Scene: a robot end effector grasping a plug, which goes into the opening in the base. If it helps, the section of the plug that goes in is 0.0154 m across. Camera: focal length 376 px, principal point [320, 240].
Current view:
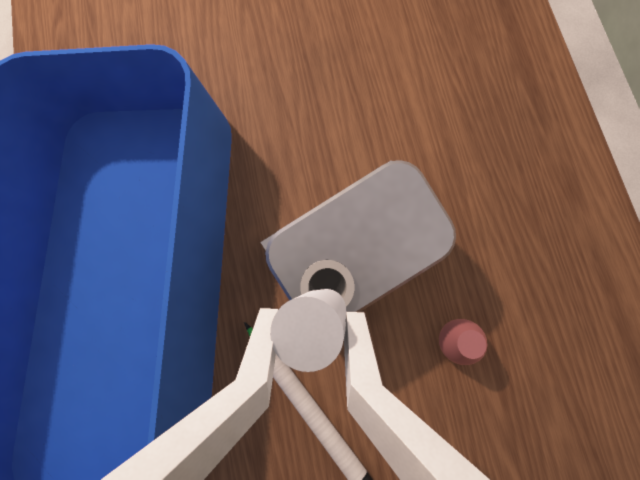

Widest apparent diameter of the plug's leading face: 39 px
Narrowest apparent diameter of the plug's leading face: 38 px
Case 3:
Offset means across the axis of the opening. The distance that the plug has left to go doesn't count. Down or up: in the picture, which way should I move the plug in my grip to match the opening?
up
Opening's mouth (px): [327, 287]
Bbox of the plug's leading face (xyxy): [307, 289, 345, 327]
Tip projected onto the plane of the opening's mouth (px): [323, 290]
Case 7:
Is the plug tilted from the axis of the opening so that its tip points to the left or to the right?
Right
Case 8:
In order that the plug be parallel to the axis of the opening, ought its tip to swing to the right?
No
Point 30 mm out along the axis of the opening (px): [330, 299]
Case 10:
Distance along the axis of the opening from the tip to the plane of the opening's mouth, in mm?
Hard to tell from nearly end-on: roughly 27 to 44 mm. A side view would settle it.
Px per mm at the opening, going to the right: 2.4
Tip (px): [326, 308]
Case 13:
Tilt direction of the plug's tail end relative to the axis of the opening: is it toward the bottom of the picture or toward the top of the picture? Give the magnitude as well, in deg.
Up, 3 degrees
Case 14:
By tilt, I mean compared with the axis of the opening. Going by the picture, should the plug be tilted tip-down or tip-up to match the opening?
tip-up
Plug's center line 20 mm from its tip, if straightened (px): [328, 322]
